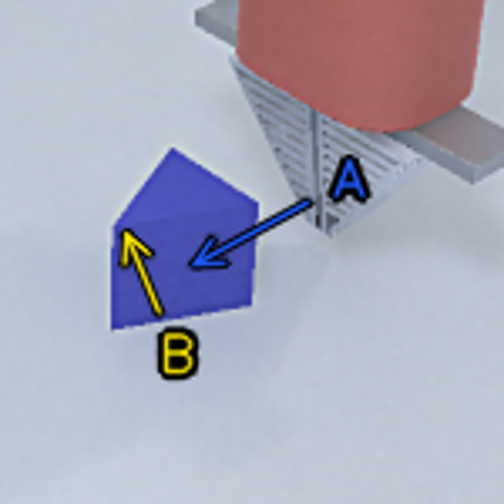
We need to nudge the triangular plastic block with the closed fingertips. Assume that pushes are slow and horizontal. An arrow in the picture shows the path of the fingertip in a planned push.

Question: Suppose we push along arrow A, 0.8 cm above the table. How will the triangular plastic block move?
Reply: It slides along with almost no turn.
